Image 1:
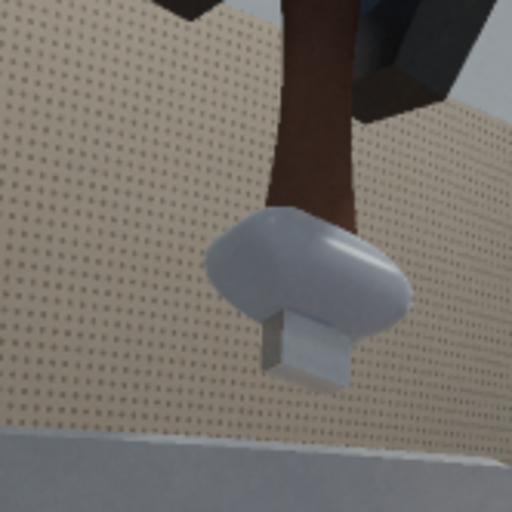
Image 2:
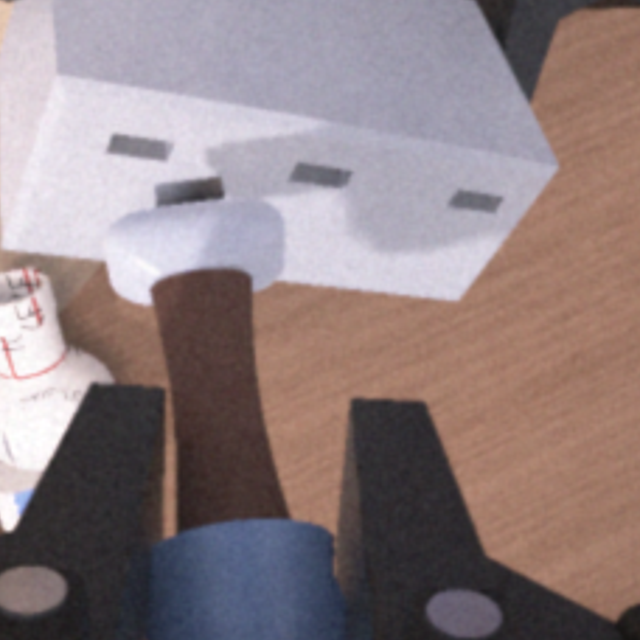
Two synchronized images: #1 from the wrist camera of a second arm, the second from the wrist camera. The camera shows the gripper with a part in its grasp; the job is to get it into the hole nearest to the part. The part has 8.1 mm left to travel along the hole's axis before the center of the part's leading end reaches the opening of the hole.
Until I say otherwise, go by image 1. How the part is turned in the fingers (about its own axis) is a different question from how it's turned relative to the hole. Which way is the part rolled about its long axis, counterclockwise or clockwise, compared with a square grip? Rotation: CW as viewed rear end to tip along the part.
Counterclockwise

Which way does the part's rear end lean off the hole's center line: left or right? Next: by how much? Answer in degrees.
6 degrees right

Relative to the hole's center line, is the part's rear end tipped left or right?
Right

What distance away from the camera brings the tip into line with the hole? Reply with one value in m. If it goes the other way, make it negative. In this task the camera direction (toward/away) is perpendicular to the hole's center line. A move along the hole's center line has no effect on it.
0.0033

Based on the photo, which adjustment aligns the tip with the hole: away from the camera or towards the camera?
Away

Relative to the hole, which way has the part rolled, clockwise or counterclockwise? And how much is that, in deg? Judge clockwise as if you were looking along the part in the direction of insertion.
23 degrees counterclockwise

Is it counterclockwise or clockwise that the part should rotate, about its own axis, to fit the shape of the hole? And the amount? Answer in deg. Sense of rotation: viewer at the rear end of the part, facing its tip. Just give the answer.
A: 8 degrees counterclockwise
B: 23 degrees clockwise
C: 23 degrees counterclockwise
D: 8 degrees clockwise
B

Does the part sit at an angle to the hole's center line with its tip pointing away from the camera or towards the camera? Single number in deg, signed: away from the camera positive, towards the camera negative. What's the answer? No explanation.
3

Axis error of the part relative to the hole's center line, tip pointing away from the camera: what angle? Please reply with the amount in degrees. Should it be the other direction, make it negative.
3

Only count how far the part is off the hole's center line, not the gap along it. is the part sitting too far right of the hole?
no
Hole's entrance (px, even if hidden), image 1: [347, 478]
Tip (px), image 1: [304, 379]
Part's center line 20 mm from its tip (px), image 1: [313, 186]
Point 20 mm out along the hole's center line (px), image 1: [332, 281]
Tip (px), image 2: [188, 189]
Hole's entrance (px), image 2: [141, 148]
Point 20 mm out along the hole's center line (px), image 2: [161, 280]
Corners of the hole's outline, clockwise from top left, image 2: [113, 134], [176, 143], [167, 163], [105, 154]
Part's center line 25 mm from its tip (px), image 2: [210, 358]
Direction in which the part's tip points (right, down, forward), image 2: [-0.14, -0.71, 0.69]
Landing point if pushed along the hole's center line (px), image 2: [179, 140]
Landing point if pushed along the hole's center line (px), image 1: [310, 465]
